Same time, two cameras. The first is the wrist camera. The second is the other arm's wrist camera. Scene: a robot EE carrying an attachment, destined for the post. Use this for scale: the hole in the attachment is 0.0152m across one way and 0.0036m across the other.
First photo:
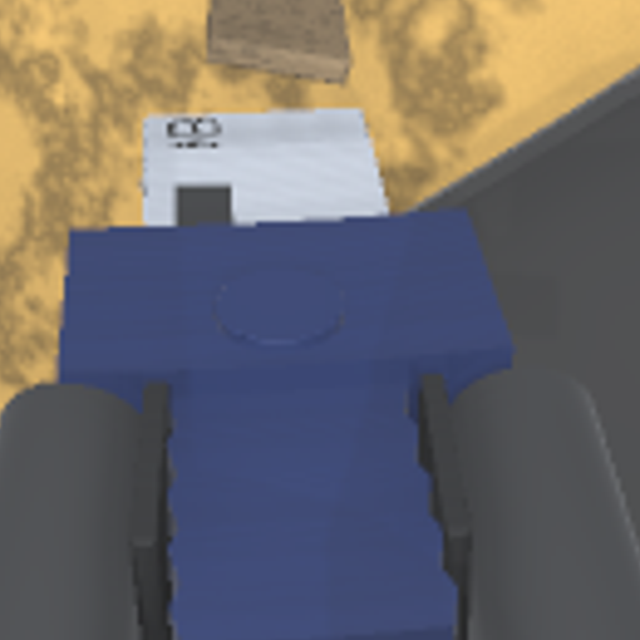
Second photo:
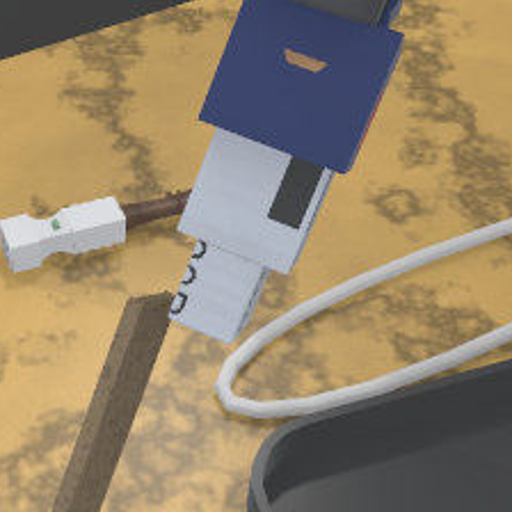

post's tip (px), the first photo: [279, 64]
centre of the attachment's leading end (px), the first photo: [254, 155]
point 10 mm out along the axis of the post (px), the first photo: [282, 110]
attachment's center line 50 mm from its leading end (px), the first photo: [290, 472]
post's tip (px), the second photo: [155, 296]
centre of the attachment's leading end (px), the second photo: [210, 320]
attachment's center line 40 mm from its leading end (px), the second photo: [306, 84]
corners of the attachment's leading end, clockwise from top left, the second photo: [165, 318], [192, 297], [249, 321], [230, 346]
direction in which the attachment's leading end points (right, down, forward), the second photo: [-0.34, 0.91, 0.24]
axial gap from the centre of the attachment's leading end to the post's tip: 0.7 mm
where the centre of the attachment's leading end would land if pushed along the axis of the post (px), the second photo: [208, 323]
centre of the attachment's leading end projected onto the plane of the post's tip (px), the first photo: [254, 152]
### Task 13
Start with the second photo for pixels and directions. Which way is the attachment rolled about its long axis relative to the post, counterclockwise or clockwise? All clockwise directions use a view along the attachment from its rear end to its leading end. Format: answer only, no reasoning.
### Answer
counterclockwise
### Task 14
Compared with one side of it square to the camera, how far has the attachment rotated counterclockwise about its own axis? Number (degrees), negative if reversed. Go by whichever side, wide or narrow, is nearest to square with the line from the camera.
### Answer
-5
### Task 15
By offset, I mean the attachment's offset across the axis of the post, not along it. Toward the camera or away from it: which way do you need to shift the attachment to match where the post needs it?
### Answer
Away
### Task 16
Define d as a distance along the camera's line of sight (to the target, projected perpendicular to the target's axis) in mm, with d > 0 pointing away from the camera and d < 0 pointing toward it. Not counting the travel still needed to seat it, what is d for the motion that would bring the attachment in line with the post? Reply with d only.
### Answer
4.1
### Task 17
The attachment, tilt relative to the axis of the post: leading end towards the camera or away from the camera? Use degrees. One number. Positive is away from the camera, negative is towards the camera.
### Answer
-2
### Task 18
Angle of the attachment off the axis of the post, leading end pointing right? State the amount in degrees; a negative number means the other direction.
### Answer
-1
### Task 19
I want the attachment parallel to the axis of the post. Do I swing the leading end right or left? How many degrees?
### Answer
right, 1°
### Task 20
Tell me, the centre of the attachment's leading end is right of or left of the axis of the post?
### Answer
right
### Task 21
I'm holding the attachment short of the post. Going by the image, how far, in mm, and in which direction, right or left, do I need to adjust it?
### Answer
9.9 mm, left
